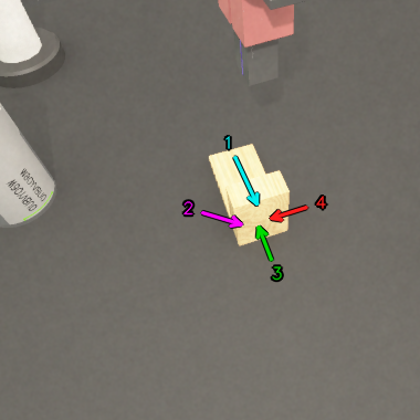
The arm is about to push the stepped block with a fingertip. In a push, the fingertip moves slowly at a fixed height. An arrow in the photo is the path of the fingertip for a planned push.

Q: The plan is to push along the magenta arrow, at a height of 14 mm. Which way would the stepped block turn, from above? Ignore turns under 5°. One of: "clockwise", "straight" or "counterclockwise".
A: counterclockwise
